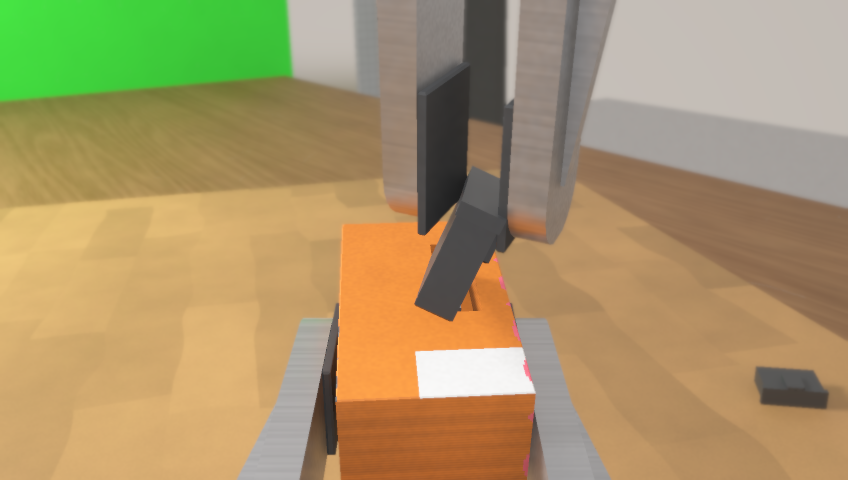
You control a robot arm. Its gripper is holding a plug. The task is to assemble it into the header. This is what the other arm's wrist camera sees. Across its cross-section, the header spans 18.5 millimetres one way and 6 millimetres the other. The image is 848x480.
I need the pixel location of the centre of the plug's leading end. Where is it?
[439, 289]
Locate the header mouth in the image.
[454, 275]
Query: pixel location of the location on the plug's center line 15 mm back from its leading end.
[485, 195]
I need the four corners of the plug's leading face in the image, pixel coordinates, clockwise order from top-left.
[429, 259], [462, 274], [451, 323], [413, 305]
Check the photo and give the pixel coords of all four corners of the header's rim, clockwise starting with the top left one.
[430, 244], [467, 243], [482, 310], [440, 312]
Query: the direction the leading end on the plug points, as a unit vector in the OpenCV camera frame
[-0.40, 0.85, 0.33]
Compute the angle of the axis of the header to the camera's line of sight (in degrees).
57 degrees
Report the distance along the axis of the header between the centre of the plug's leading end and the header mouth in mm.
2.8 mm
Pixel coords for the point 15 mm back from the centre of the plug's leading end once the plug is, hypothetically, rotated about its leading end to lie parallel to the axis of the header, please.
[441, 193]
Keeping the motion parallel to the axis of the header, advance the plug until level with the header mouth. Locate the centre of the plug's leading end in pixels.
[439, 305]
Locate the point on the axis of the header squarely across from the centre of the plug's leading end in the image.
[455, 259]
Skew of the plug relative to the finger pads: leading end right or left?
Left
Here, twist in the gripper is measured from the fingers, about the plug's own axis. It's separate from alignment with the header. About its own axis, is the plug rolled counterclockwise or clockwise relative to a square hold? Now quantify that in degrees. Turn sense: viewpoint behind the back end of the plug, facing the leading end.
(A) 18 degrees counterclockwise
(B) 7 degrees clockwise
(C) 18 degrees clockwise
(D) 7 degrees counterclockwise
A
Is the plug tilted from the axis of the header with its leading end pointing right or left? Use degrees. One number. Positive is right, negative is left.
-23
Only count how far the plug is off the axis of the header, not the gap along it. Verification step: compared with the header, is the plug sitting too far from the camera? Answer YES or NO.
NO
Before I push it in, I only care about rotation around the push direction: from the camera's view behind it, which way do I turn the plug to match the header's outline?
Counterclockwise
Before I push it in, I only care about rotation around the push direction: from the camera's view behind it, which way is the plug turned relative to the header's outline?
Clockwise
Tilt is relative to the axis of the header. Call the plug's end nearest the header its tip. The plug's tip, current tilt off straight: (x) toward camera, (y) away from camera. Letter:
x
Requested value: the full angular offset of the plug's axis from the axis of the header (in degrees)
25 degrees
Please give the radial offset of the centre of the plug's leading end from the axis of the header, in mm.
8.2 mm
